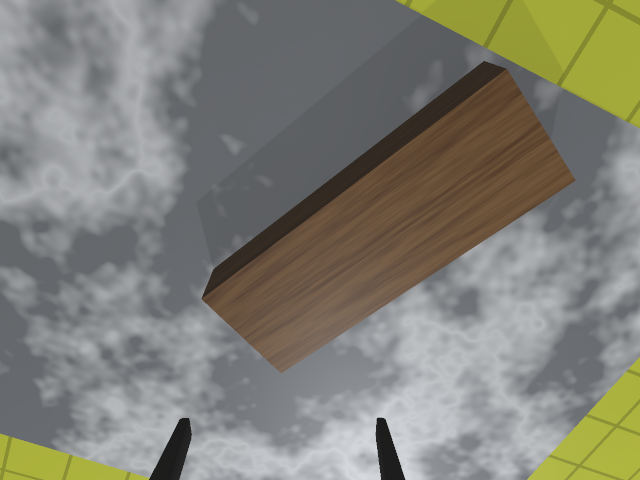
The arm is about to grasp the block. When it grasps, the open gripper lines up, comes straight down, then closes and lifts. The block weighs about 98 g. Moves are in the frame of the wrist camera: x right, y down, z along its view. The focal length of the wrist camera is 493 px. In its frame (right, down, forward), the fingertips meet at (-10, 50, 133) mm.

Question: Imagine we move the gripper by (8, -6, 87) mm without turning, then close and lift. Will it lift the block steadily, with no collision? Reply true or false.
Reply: false

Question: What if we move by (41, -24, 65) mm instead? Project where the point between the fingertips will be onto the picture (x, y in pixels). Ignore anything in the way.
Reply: (398, 305)

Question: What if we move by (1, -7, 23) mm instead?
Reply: (291, 377)
